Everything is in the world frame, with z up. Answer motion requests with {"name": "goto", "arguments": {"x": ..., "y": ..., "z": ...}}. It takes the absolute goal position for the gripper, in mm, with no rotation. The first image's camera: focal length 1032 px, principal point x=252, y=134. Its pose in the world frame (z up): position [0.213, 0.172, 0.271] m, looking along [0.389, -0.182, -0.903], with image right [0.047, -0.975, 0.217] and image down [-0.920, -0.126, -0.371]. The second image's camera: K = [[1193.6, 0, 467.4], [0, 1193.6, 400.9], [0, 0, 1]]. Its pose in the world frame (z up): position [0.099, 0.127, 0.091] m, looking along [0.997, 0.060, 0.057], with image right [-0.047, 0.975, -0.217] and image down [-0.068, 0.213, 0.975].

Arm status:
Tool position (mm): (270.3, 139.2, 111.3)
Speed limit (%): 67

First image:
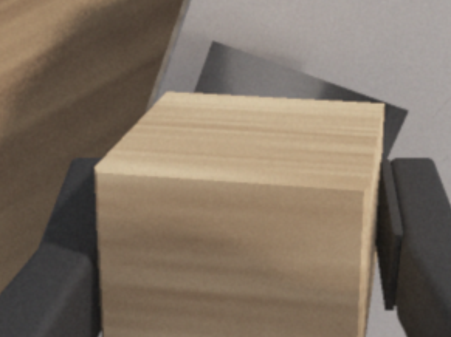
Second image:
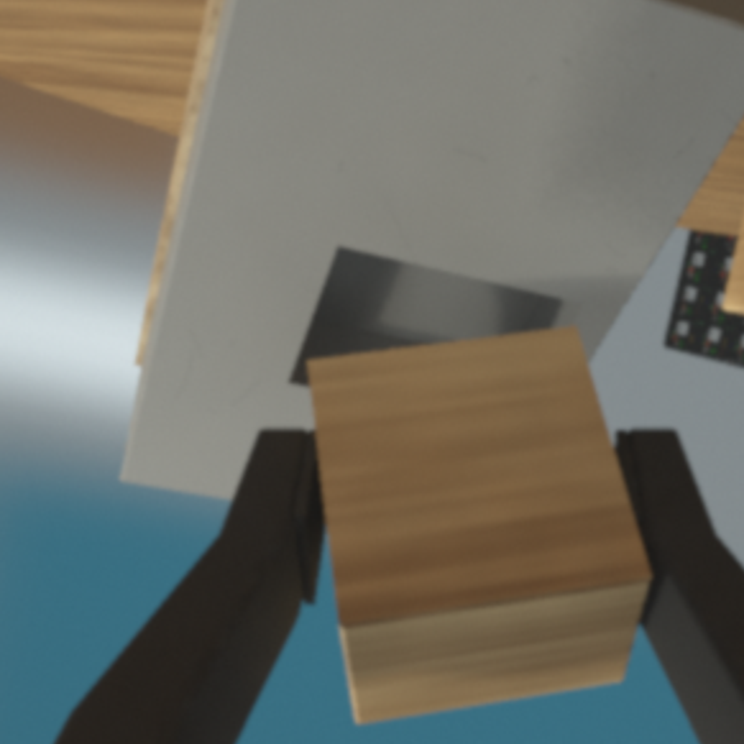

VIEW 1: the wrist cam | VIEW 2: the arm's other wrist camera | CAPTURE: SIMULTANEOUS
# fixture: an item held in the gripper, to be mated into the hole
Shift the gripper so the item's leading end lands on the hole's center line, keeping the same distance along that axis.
{"name": "goto", "arguments": {"x": 270.7, "y": 137.8, "z": 112.0}}

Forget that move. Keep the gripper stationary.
{"name": "goto", "arguments": {"x": 270.3, "y": 139.2, "z": 111.3}}
